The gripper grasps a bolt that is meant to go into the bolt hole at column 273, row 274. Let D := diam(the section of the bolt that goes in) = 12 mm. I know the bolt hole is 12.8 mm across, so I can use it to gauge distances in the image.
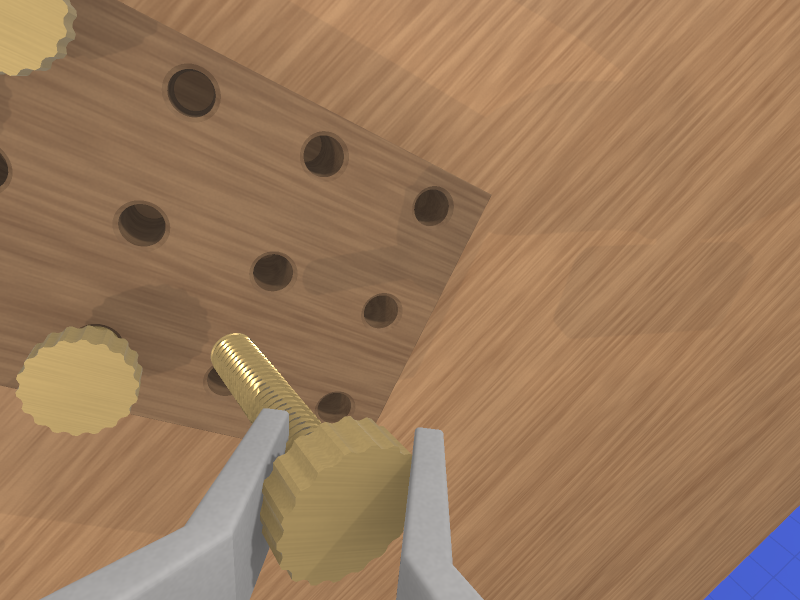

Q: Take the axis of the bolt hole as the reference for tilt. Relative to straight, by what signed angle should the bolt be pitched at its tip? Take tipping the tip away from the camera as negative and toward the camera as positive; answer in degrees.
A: -5°
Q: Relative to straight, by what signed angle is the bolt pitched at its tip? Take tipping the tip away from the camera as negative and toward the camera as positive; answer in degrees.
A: +5°
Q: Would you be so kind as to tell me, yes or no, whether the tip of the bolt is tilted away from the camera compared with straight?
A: No
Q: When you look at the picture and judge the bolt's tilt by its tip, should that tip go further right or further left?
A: The tip should go further right.
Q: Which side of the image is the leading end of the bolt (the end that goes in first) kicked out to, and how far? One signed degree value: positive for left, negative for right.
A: 15°
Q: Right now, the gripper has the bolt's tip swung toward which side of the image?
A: Left
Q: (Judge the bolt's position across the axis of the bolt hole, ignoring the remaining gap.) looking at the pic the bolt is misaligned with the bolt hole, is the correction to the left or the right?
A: to the right
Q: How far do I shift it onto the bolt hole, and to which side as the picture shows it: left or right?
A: 16.1 mm to the right
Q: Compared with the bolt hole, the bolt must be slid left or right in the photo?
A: Right
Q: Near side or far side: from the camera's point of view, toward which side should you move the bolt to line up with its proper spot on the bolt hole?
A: Near side
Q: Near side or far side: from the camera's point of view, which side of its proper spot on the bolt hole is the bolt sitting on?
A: Far side
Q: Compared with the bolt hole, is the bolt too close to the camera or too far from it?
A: Too far
